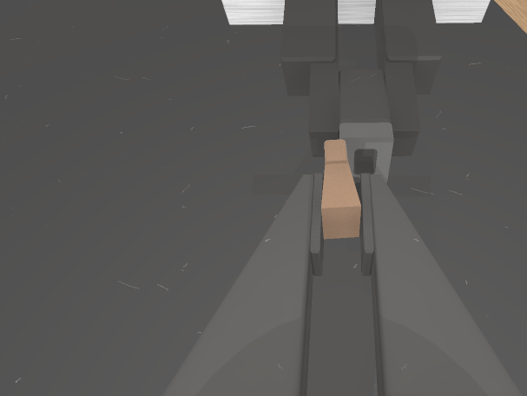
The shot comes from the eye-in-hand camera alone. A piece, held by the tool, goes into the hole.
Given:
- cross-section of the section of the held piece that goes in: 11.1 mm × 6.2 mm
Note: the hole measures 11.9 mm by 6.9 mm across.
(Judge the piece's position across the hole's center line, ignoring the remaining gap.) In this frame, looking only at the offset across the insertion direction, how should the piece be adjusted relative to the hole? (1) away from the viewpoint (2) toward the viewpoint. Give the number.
1
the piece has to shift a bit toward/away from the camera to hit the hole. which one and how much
away, 10.0 mm
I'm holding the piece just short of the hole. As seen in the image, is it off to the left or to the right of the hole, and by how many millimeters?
To the left, 9.3 mm
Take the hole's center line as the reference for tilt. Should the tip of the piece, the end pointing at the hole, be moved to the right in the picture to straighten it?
Yes
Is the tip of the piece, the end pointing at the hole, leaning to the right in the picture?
No
